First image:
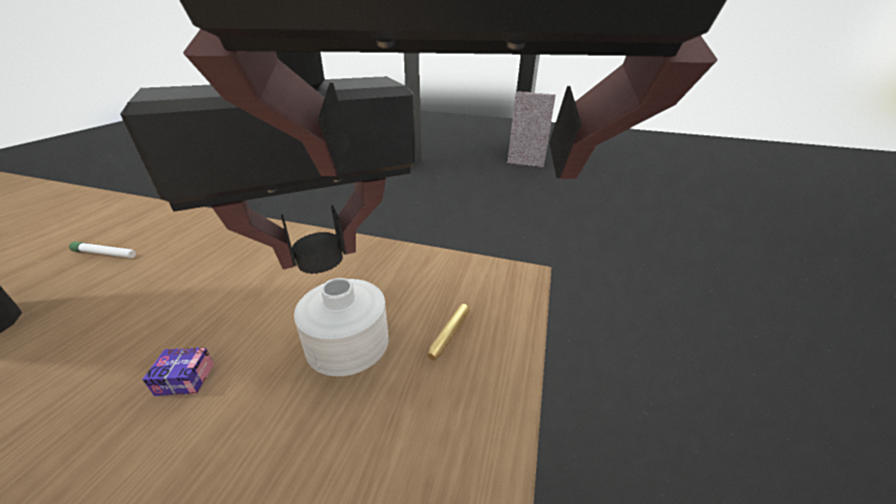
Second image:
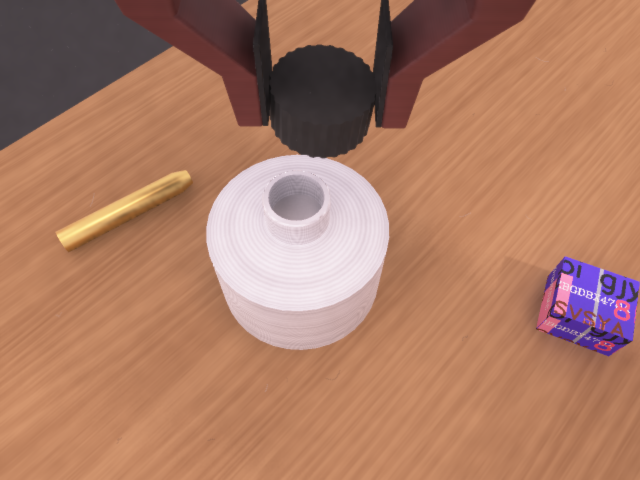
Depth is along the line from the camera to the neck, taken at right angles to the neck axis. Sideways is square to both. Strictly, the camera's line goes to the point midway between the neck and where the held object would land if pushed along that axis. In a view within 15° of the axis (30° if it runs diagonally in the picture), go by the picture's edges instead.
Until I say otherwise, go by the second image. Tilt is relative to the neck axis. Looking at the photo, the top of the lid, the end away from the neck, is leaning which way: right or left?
right

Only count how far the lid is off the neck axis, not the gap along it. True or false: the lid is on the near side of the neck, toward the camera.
False

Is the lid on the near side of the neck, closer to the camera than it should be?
No

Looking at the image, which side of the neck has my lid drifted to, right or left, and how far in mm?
Right, 8 mm

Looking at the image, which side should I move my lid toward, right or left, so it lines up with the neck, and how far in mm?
Left, 8 mm

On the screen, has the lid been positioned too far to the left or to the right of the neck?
It has been positioned too far to the right.

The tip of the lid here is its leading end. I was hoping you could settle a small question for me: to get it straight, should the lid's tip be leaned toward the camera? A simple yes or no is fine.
Yes

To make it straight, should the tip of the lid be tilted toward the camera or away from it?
The tip should be tilted 3° toward the camera.
